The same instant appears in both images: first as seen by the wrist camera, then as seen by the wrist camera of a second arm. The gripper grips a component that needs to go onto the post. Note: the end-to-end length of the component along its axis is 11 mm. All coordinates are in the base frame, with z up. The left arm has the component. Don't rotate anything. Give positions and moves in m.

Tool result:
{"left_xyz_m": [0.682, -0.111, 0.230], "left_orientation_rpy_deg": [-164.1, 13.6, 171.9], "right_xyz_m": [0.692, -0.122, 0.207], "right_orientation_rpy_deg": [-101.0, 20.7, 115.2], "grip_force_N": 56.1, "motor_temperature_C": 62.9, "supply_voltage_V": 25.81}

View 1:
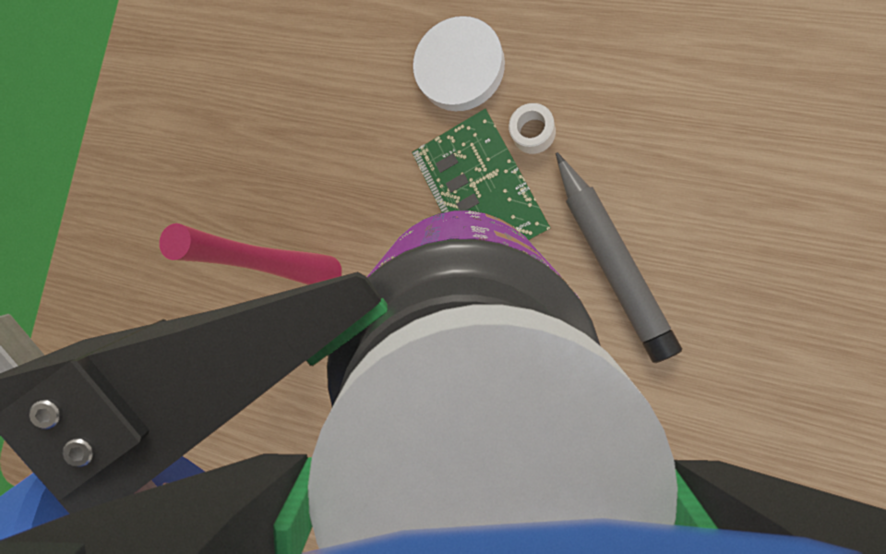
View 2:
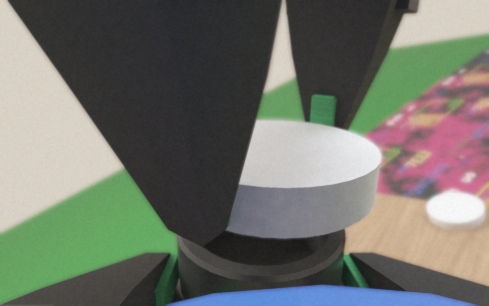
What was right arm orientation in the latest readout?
[-101.0, 20.7, 115.2]
